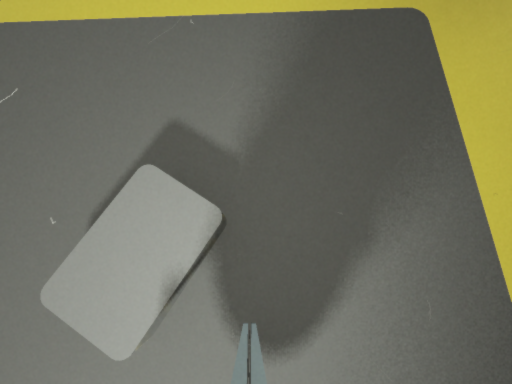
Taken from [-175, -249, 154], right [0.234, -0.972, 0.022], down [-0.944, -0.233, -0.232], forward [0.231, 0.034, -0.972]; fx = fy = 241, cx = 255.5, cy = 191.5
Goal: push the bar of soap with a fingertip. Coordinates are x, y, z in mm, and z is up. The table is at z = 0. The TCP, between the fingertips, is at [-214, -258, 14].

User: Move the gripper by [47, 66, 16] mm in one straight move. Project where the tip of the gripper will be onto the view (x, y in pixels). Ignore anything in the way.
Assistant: [147, 206]

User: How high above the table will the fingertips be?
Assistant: 30 mm

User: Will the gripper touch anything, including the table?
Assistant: Yes

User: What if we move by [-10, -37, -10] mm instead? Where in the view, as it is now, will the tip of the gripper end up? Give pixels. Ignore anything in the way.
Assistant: [309, 357]

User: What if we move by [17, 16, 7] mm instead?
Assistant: [226, 288]
